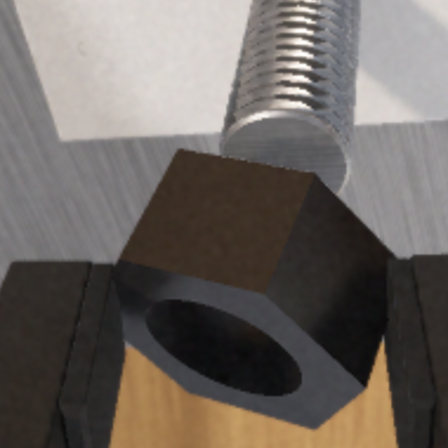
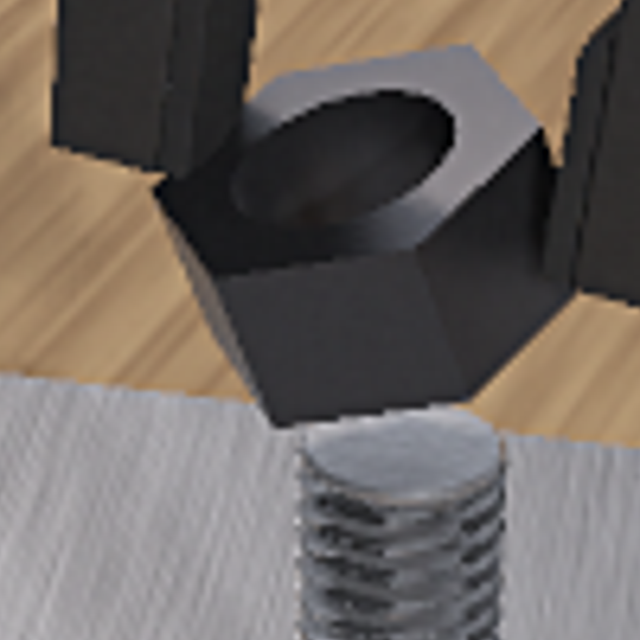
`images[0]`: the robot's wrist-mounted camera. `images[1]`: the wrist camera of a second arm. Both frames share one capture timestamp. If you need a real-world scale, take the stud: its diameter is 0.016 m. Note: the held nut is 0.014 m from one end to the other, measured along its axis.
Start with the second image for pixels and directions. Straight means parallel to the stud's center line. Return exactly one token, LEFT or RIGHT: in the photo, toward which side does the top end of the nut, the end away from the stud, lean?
LEFT

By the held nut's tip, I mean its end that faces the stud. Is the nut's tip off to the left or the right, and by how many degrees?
The right, 19°

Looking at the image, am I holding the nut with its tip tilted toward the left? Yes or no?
No

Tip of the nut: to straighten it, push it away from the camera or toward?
Toward

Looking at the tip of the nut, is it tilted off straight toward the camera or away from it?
Away

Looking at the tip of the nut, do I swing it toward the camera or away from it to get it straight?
Toward
